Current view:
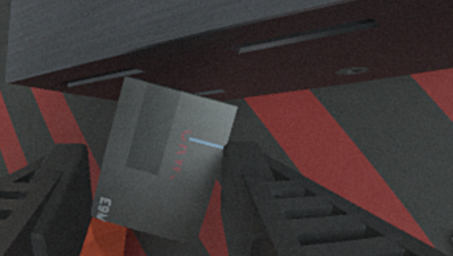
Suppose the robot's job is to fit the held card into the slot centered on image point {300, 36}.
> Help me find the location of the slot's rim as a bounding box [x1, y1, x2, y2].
[230, 19, 375, 51]
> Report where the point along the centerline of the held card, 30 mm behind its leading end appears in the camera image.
[144, 222]
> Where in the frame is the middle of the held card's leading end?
[181, 90]
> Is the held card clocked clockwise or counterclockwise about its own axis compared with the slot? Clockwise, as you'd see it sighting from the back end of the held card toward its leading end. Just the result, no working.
Clockwise
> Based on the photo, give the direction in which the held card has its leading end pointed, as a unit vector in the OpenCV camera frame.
[0.26, -0.96, -0.06]
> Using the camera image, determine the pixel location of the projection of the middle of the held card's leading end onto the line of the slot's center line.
[303, 66]
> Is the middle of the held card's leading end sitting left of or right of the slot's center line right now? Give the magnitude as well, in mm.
Left, 23 mm
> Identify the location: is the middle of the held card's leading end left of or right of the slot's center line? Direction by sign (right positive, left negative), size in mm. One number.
-23
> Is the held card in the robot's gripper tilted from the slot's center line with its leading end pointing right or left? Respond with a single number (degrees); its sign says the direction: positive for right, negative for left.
+18
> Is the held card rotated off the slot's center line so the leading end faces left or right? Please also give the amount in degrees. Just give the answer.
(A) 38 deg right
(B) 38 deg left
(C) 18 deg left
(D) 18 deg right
D
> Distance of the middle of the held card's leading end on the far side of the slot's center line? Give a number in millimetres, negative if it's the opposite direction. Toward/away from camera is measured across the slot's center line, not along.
+17
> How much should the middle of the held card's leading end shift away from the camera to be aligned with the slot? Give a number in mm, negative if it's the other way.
-17
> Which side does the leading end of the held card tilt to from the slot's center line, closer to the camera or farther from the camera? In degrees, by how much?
Closer, 12 deg
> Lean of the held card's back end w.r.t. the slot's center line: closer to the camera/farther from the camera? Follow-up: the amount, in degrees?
Farther, 12 deg
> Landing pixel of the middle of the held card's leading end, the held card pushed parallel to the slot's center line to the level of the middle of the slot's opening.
[181, 66]
